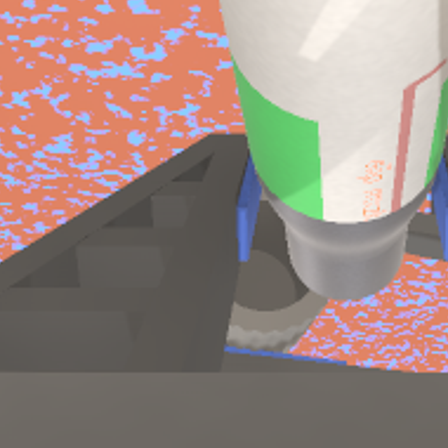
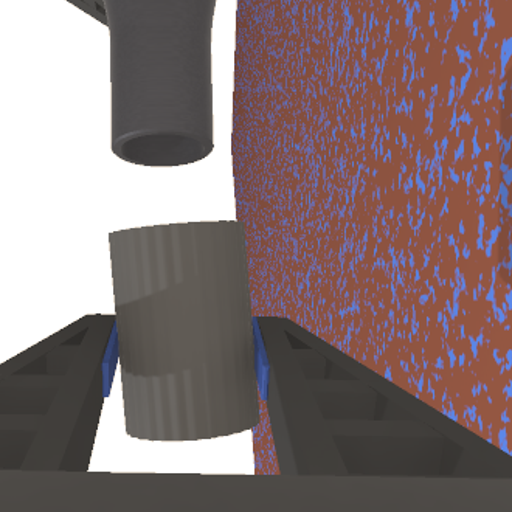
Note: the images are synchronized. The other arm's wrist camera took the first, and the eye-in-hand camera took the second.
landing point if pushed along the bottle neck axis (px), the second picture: [175, 175]
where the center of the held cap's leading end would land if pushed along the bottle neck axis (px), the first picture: [260, 233]

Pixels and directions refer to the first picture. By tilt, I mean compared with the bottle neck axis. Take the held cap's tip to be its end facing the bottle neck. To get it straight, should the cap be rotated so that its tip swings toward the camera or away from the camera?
Away from the camera

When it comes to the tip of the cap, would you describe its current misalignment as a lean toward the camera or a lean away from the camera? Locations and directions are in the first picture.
Toward
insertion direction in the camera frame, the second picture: [-0.02, -0.99, 0.13]
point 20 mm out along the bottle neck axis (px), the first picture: [346, 292]
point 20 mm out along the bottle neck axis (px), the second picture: [164, 292]
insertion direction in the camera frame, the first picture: [0.00, -0.41, -0.91]

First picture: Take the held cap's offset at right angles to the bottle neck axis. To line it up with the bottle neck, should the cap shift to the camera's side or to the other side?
the camera's side

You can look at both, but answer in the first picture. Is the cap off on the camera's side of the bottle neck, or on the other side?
the other side
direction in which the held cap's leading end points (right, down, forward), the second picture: [-0.08, -1.00, -0.04]
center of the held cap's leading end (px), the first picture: [265, 254]

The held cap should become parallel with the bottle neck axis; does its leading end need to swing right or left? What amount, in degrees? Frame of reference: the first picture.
left, 10 deg

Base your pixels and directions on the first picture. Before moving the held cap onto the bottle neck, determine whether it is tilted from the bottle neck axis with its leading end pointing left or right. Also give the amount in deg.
right, 10 deg
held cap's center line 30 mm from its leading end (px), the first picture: [245, 302]
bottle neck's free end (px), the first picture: [346, 245]
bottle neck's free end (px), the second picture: [162, 150]
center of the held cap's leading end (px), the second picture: [176, 228]

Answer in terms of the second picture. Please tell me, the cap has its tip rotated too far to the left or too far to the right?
Too far to the left.

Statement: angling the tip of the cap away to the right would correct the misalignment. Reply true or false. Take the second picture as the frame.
true
